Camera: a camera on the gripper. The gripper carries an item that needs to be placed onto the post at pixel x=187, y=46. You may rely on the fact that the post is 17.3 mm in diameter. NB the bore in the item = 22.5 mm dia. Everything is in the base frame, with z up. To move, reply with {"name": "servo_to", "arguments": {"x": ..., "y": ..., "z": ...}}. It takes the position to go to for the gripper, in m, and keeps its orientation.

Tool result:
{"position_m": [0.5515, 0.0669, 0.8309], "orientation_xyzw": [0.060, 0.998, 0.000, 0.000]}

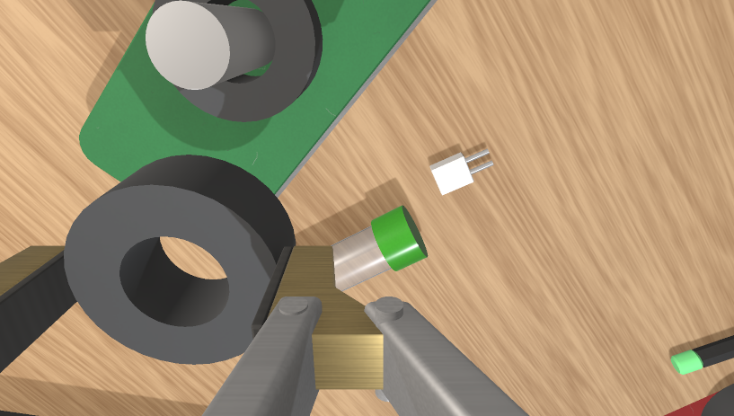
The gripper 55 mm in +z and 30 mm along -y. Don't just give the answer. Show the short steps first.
Now at [0.5515, 0.0669, 0.8309]
Move by [0.0000, -0.0300, 0.0550]
x: 0.5515 + 0.0000 = 0.5515
y: 0.0669 - 0.0300 = 0.0369
z: 0.8309 + 0.0550 = 0.8859
Answer: {"name": "servo_to", "arguments": {"x": 0.5515, "y": 0.0369, "z": 0.8859}}
